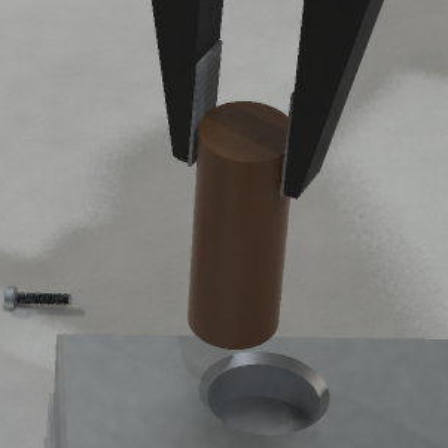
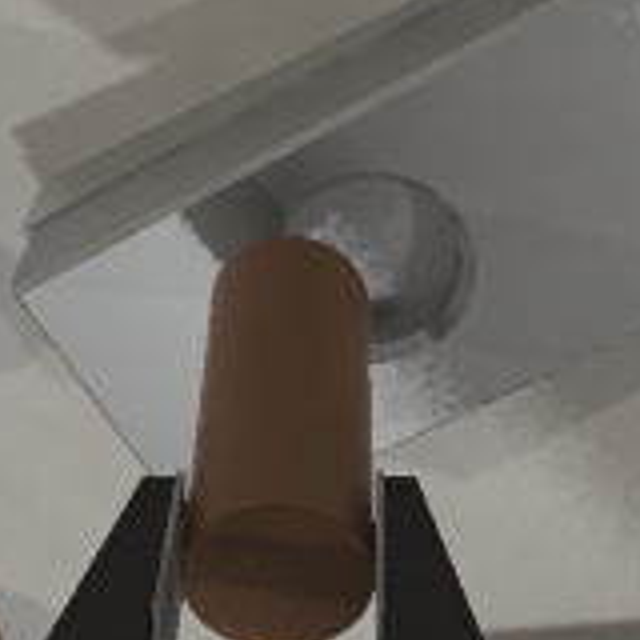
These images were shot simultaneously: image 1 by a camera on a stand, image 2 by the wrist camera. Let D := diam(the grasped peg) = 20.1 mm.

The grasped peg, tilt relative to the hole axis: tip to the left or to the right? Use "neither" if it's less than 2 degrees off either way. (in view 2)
neither
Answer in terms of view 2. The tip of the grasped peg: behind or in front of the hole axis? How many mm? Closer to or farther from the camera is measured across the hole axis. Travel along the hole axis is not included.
In front, 2.1 mm
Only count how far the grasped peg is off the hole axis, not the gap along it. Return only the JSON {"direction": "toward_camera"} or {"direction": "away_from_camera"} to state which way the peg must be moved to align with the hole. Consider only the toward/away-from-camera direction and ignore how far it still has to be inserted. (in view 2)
{"direction": "away_from_camera"}
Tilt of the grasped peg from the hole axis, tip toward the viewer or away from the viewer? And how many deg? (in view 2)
Toward, 5 degrees
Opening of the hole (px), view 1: [264, 392]
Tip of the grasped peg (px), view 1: [233, 318]
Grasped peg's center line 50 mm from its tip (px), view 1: [247, 139]
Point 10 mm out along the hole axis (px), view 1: [268, 357]
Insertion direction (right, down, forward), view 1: [-0.12, 0.77, 0.62]
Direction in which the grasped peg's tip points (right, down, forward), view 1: [-0.10, 0.72, 0.69]
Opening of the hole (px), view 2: [370, 270]
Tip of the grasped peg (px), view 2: [290, 304]
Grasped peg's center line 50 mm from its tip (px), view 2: [278, 566]
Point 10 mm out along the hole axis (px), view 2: [370, 304]
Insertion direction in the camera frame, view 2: [0.00, -0.52, 0.86]
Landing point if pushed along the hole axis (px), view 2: [294, 253]
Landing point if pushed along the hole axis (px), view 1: [227, 371]
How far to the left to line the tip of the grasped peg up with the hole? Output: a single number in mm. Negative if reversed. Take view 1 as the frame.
-8.6
